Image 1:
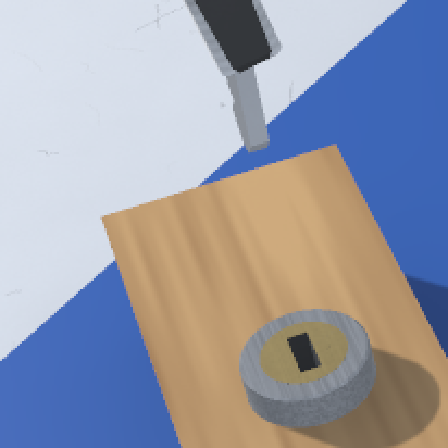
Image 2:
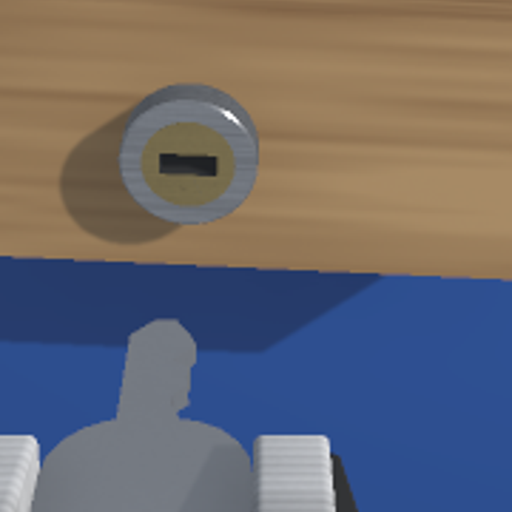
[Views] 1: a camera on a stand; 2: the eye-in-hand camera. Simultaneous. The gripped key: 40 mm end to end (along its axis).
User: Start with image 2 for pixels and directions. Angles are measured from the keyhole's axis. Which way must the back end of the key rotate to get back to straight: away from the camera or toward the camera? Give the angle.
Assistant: Toward the camera, 2°

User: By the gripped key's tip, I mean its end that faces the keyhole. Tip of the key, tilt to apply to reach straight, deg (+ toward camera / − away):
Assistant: -2°

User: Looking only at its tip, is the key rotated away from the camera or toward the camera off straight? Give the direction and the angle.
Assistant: Toward the camera, 2°

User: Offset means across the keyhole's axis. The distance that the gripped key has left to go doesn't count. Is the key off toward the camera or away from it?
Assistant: away

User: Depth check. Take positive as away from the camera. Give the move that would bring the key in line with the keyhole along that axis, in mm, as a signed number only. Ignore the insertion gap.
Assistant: -1

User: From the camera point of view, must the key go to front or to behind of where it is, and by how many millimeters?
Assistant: To front, 1 mm
